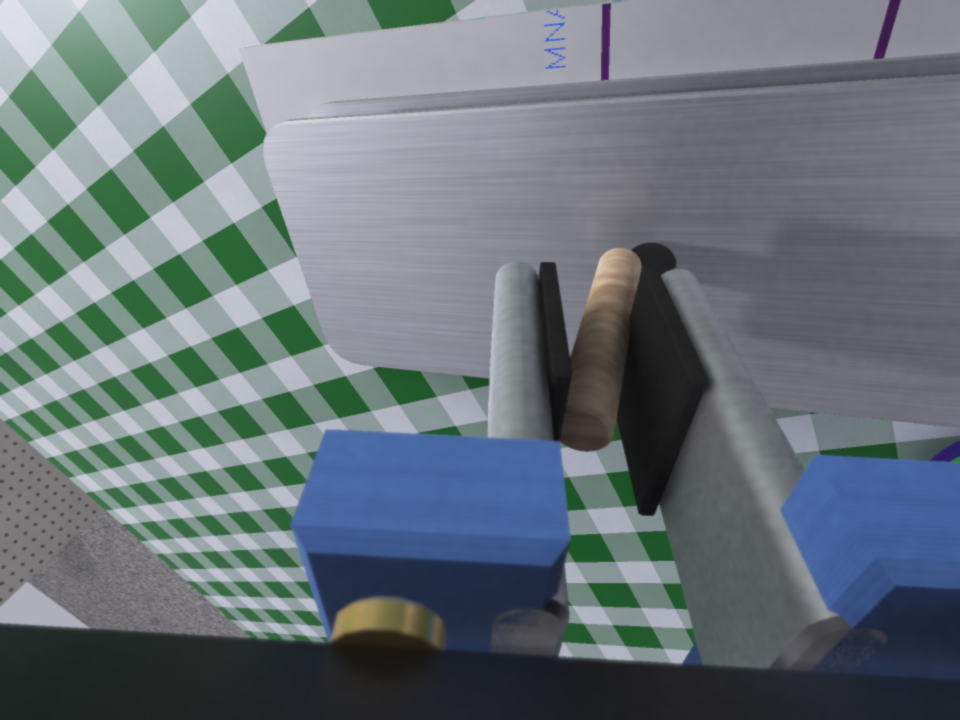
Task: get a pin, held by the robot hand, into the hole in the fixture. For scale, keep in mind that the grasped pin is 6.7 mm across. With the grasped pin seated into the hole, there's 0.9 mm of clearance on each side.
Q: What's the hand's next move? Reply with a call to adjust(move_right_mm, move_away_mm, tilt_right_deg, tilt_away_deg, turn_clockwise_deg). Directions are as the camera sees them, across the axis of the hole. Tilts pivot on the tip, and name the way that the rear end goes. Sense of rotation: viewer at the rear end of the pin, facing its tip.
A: adjust(4.7, 1.6, 0, 0, 0)
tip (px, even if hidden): [619, 265]
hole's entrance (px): [649, 265]
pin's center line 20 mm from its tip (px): [604, 333]
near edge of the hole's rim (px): [654, 242]
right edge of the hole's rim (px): [676, 269]
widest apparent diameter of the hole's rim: 53 px
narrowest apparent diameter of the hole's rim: 45 px
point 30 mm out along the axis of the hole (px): [634, 374]
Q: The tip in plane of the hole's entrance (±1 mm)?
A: no
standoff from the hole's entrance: 4.5 mm
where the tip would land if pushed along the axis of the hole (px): [622, 253]
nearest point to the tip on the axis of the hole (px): [648, 278]
